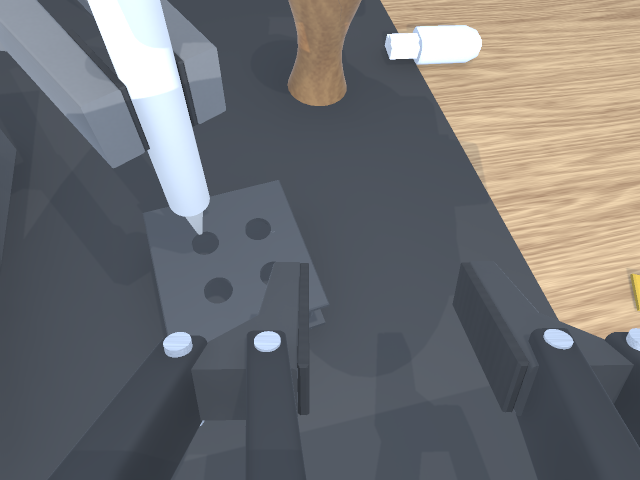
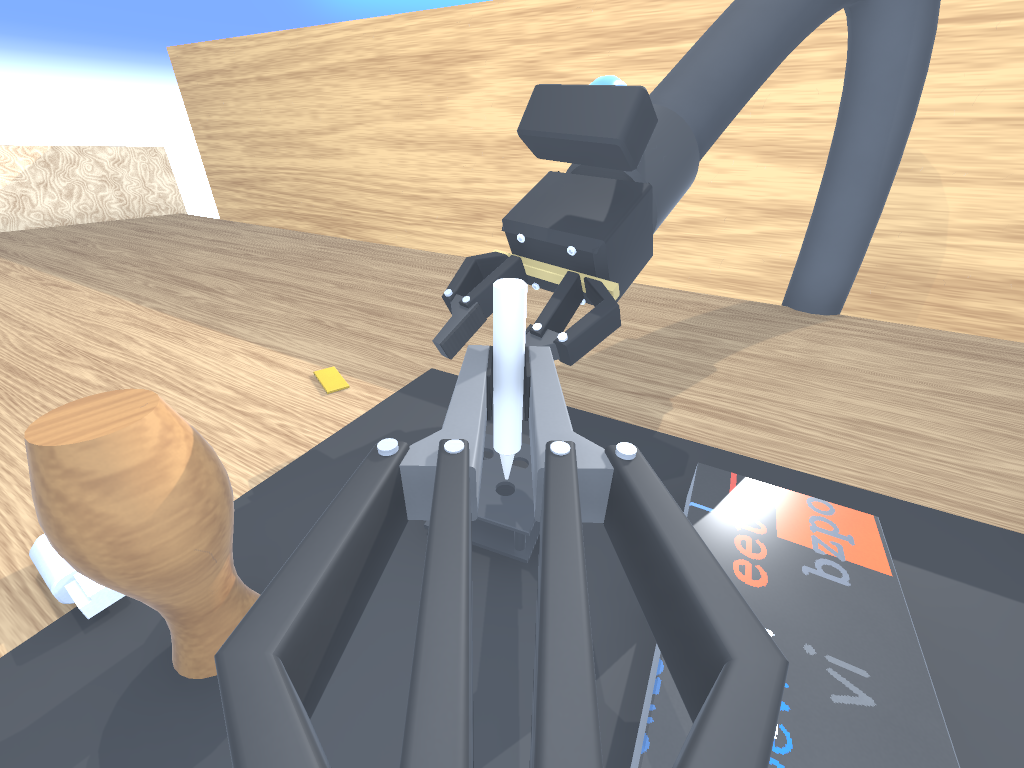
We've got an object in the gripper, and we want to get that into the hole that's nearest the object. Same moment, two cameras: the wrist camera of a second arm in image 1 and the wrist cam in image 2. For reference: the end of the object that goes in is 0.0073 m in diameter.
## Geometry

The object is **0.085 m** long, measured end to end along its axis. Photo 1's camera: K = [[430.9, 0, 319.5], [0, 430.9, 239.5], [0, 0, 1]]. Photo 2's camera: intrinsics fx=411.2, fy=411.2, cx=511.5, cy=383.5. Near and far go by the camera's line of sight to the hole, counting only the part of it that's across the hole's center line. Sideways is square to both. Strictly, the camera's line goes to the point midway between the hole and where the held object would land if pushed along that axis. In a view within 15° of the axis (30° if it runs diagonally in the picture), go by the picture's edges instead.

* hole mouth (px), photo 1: [205, 243]
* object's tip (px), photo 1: [200, 232]
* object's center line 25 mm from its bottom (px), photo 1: [184, 183]
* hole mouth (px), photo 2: [505, 488]
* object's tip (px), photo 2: [506, 478]
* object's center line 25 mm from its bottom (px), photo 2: [507, 431]
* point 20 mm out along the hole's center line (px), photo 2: [505, 452]
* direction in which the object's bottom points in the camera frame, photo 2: [-0.02, 0.87, 0.50]
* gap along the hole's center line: 6.4 mm
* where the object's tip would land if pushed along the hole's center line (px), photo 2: [506, 489]
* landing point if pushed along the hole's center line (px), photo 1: [203, 242]
